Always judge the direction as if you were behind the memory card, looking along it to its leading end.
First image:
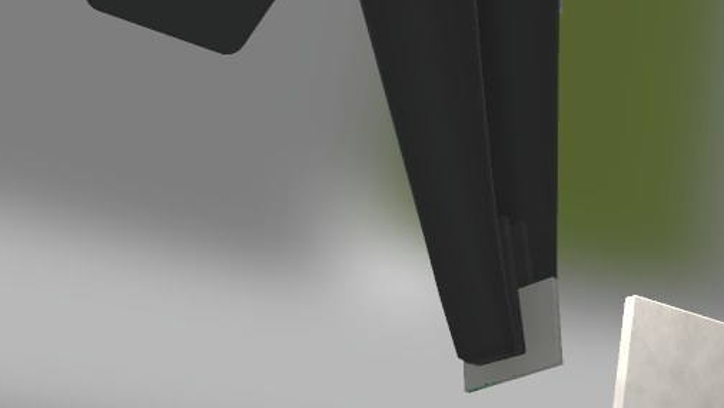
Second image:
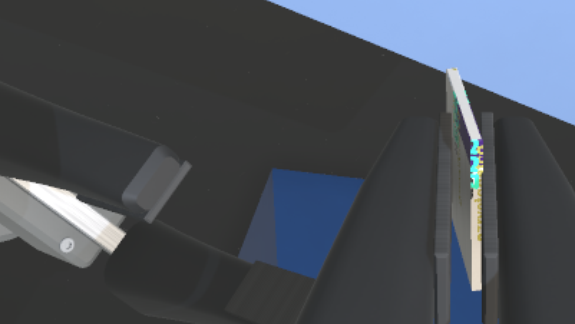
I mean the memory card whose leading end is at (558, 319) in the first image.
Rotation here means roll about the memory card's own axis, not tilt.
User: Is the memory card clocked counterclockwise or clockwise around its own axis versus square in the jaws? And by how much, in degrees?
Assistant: 11° counterclockwise

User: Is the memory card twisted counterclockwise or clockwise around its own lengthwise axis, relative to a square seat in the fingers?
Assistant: counterclockwise

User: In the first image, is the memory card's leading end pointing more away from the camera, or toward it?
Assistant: toward
